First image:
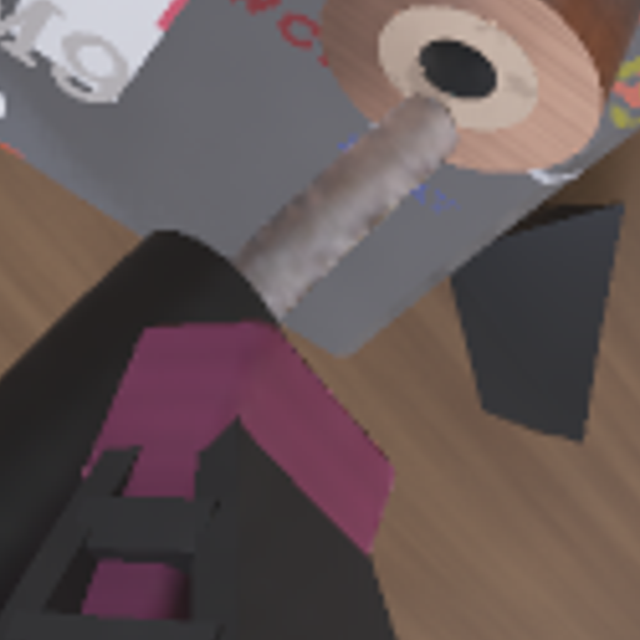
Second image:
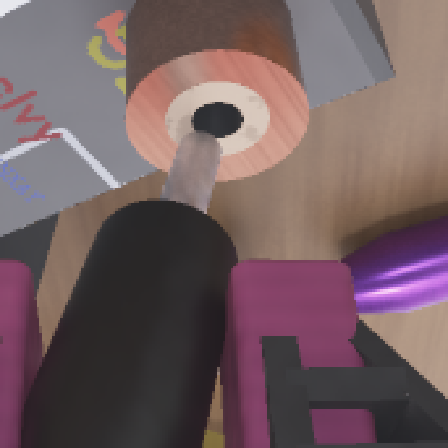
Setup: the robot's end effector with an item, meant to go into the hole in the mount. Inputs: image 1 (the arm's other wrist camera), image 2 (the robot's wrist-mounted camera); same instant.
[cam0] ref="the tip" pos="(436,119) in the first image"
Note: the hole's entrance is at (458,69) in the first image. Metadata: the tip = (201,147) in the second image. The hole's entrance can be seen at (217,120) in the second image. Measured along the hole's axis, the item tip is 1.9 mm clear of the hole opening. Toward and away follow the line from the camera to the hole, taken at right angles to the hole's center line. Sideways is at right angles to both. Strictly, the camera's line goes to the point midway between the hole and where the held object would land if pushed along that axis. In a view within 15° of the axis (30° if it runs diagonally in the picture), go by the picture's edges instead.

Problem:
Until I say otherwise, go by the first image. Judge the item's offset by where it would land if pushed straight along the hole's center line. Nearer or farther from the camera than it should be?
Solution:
farther
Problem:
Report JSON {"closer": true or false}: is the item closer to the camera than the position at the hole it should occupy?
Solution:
{"closer": false}
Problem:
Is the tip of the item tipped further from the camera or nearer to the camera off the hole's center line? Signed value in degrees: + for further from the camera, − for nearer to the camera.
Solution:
3.8
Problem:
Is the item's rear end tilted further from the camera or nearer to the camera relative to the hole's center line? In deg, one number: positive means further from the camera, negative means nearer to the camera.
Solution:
-3.8
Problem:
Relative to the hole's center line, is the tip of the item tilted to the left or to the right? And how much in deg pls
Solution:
Right, 20.2 degrees
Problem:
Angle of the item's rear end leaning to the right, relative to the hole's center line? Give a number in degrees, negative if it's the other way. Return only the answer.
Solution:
-20.2
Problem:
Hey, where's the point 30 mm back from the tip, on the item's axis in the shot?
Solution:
(52,496)
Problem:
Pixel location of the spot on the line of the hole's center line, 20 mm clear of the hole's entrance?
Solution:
(323,387)
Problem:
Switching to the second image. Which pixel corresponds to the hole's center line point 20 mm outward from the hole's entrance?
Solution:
(232,301)
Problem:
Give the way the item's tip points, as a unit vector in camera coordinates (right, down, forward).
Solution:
[0.21, -0.64, 0.74]
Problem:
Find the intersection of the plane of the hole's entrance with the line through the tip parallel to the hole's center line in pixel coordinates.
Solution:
(200,132)
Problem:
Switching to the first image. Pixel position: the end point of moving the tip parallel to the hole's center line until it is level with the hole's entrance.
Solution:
(448,93)
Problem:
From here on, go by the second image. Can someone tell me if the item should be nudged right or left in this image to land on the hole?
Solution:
It should be nudged right.
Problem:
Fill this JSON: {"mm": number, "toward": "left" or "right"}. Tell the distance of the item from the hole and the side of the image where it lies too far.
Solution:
{"mm": 1.7, "toward": "left"}
